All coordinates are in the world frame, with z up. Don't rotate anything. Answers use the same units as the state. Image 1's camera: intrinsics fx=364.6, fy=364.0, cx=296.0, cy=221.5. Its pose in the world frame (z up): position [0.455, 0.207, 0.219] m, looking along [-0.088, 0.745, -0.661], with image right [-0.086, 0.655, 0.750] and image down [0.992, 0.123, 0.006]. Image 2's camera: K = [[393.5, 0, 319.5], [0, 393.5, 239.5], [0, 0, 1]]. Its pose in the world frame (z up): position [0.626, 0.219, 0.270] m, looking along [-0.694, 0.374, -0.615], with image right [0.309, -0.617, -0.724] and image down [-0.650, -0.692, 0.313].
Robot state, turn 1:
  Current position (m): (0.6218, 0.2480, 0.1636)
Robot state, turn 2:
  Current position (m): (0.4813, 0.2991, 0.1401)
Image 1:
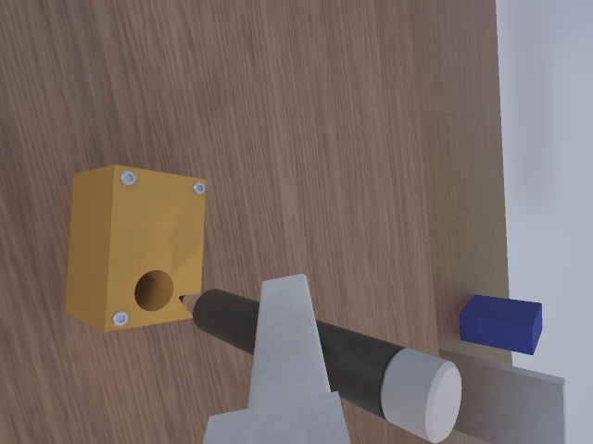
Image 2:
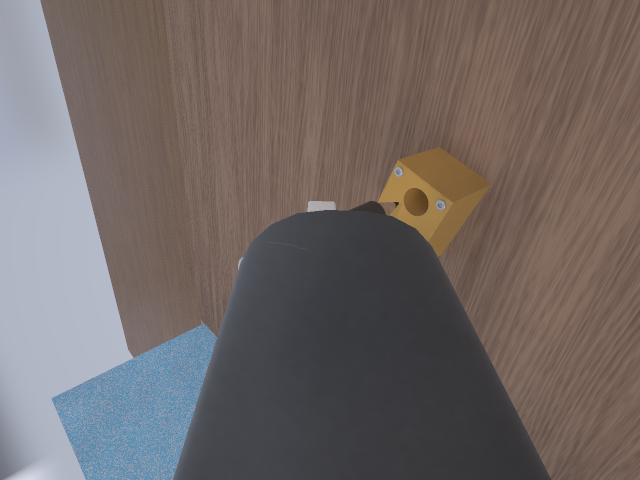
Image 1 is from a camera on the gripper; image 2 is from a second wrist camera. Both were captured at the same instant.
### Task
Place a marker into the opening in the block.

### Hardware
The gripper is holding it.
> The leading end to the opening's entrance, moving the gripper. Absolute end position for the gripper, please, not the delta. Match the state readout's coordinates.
(0.4801, 0.2951, 0.1238)
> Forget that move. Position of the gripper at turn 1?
(0.6218, 0.2480, 0.1636)
